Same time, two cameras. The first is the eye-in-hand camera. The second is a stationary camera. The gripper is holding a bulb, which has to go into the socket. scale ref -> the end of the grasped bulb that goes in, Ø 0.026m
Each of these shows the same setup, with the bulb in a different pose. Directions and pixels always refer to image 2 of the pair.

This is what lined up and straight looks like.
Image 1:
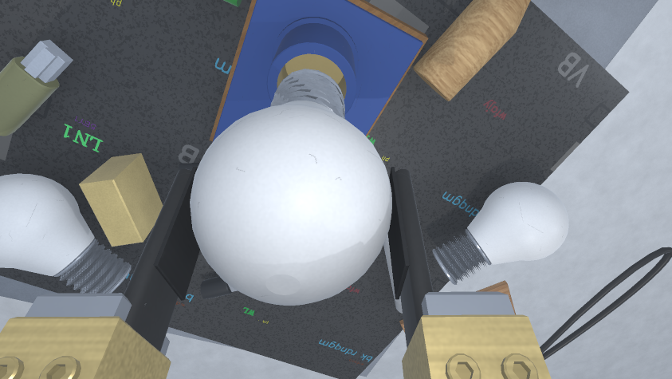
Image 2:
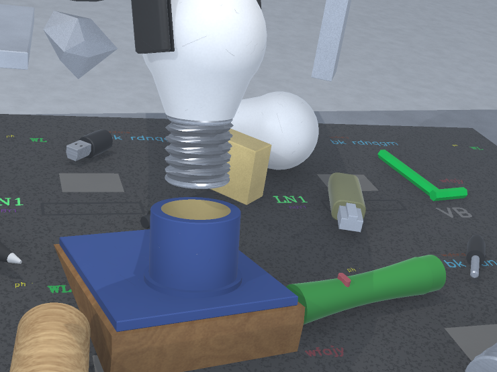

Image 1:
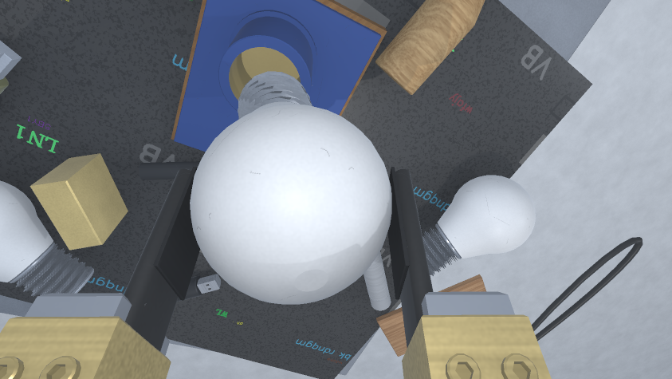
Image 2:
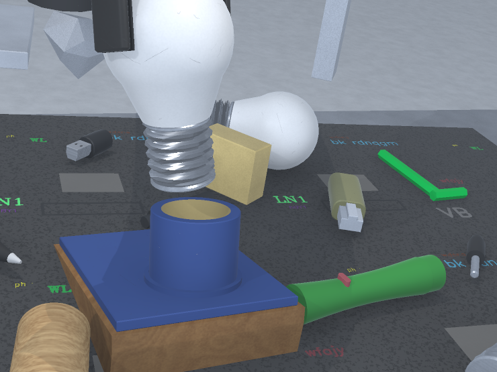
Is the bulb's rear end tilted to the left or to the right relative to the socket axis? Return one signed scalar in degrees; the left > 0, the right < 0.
7
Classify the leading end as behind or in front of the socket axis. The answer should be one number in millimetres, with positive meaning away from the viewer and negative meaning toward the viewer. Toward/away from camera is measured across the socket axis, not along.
-1
